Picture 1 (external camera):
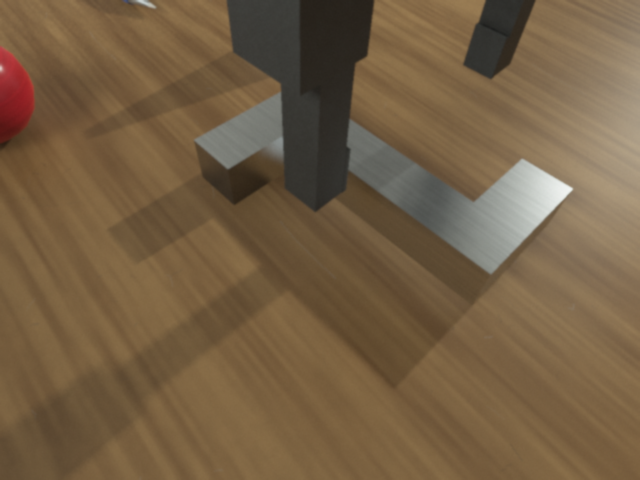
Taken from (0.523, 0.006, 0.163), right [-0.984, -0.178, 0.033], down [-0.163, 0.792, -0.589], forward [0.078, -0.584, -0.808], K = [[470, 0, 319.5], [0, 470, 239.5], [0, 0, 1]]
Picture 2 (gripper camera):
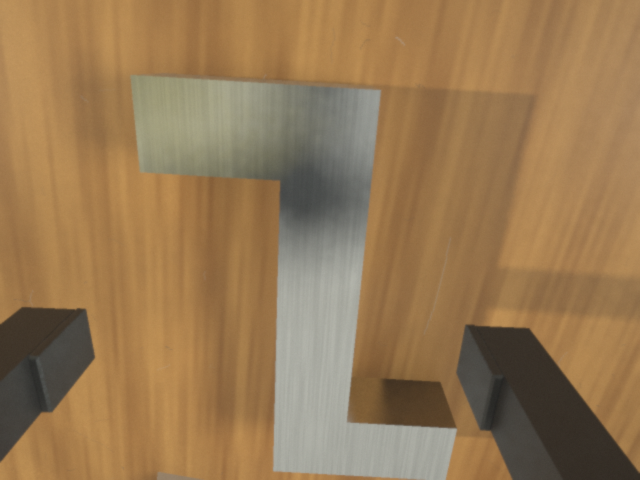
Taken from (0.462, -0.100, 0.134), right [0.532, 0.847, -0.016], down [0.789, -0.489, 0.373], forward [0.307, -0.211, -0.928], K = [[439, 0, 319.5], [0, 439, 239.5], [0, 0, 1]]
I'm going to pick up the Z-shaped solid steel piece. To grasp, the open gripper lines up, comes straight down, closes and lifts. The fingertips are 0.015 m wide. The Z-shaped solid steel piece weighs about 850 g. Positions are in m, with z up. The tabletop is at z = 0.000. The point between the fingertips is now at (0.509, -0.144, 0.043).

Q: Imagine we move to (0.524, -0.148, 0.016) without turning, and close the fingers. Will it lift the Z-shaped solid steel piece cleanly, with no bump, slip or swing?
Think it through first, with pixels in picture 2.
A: Open fingertips: (156, 322) and (442, 334)
Their height above the table: 0.016 m
Way in: clear.
The fingers overlap it by 0.007 m from their tips.
Width at the pads: 0.023 m
Once gripped, the pads press on it head-on.
Weight: about 850 g
Center of mass: (317, 296), 0.009 m horizontally from the middle of where it's gripped
The pads can hold that.
Answer: Yes
